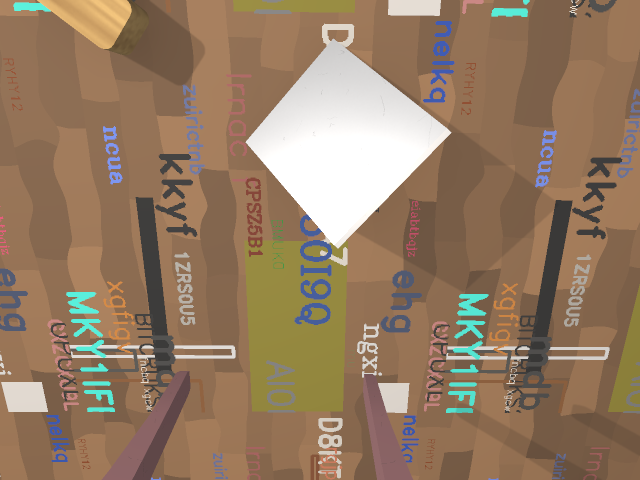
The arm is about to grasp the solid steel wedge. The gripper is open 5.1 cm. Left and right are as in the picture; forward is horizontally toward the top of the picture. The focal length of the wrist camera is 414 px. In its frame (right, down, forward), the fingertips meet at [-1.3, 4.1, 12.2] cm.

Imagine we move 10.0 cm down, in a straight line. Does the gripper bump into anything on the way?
Yes
